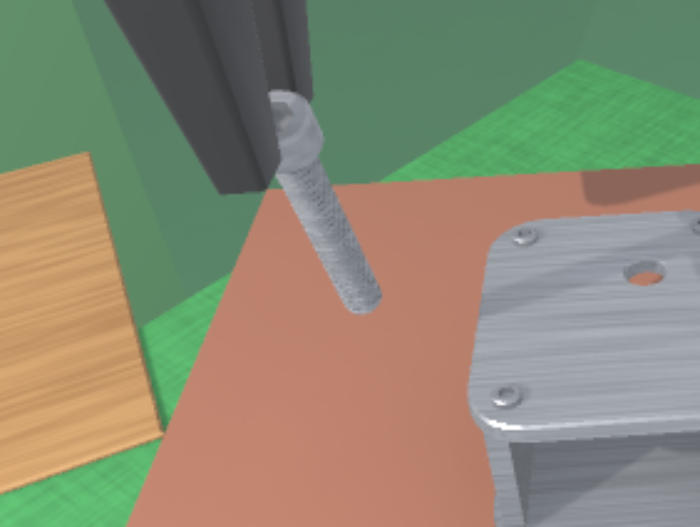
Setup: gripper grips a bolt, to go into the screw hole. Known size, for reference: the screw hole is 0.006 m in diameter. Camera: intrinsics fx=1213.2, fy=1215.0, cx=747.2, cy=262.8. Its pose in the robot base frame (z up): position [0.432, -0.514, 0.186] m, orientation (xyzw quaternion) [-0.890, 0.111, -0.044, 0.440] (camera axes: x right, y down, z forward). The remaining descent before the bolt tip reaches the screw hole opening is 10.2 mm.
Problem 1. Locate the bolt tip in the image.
(363, 298)
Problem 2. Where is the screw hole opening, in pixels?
(645, 270)
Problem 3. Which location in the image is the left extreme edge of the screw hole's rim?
(625, 274)
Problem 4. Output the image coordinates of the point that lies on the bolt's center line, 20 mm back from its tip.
(321, 215)
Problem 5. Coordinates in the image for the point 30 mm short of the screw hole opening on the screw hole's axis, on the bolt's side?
(629, 91)
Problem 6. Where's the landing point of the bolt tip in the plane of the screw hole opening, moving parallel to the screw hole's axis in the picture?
(379, 357)
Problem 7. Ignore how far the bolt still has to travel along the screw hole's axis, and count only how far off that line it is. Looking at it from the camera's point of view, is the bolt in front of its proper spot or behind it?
front
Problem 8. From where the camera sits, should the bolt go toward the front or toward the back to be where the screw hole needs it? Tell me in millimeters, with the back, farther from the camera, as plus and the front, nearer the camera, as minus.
+8.7 mm
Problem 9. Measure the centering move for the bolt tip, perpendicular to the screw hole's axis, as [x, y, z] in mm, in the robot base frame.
[38.2, 9.4, 0.0]
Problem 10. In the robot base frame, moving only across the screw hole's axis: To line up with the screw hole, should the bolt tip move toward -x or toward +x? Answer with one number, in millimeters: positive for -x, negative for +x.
-38.2
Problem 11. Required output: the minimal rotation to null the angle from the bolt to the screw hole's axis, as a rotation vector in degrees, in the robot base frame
[-22, 2, 0]
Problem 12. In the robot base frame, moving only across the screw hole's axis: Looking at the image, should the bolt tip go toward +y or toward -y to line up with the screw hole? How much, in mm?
9.4 mm +y
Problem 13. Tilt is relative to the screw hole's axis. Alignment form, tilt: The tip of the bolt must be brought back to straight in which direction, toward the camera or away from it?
The tip must be brought back 22° toward the camera.
